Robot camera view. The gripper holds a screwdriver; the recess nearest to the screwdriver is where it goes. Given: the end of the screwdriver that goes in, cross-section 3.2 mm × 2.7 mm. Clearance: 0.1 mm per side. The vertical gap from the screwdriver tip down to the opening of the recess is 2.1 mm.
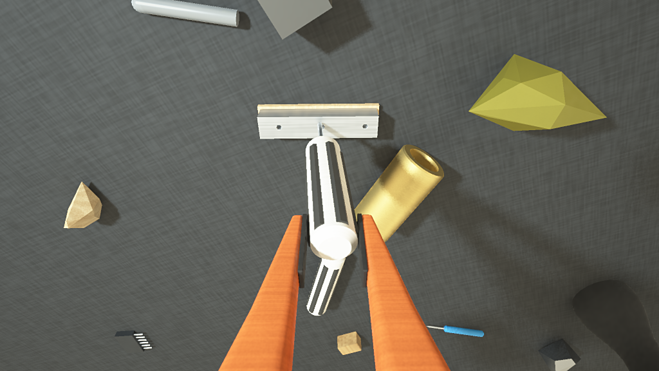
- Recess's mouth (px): [322, 127]
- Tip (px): [319, 124]
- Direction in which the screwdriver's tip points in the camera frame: [-0.08, -0.59, 0.80]
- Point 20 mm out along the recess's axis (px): [321, 142]
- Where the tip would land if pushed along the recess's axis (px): [319, 122]
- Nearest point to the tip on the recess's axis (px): [322, 128]
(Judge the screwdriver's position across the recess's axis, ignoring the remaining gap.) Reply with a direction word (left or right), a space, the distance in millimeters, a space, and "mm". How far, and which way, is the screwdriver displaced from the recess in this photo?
left 1.6 mm
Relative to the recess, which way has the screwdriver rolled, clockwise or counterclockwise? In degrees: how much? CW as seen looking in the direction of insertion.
Can't tell exactly from this view: somewhere between 10° clockwise and 42° counterclockwise. A closer look or another angle would help.
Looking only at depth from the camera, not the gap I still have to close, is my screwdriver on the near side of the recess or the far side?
It's on the near side.
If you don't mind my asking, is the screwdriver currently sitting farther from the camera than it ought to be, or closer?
closer
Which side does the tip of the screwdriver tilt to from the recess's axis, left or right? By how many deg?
Left, 4°
